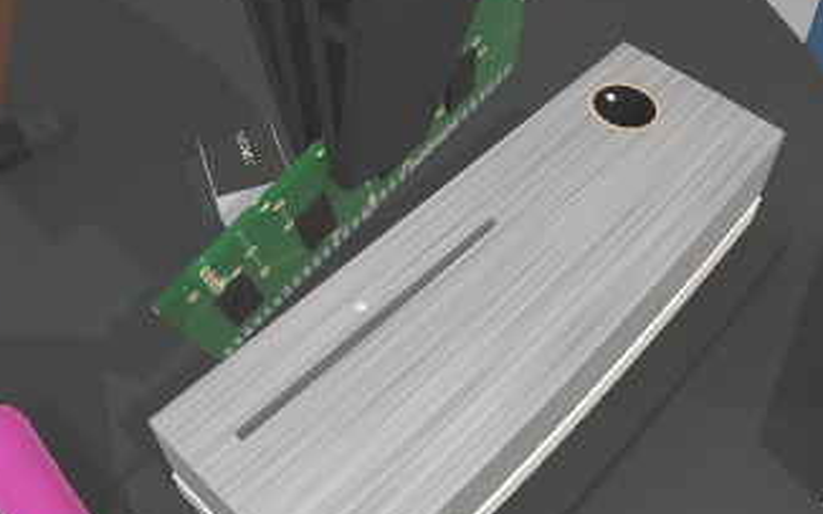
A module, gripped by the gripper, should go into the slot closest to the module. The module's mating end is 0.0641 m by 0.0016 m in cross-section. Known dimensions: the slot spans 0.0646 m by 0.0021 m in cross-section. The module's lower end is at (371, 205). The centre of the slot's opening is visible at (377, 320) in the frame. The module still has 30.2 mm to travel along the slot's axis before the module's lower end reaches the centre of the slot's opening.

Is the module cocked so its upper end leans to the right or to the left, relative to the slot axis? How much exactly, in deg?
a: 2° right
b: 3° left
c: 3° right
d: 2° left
b
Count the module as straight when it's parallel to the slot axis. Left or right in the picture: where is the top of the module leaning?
Left
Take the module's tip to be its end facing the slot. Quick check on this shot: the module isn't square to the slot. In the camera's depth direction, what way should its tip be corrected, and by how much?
Toward the camera, 21°
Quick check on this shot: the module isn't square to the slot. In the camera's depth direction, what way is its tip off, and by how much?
Away from the camera, 21°
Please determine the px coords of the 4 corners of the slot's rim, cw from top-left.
(236, 430), (488, 218), (496, 224), (244, 438)
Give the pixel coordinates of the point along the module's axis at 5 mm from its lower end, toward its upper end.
(369, 193)
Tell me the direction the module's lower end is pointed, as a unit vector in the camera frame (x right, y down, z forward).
[0.09, 0.32, 0.94]
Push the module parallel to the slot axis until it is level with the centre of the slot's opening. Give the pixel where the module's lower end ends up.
(376, 320)
